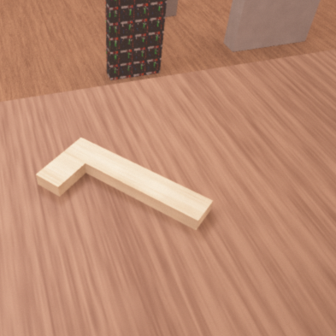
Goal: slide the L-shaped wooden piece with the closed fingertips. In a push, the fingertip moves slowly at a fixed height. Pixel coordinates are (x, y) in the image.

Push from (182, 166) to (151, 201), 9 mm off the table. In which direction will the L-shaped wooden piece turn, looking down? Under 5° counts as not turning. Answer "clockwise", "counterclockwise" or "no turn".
clockwise
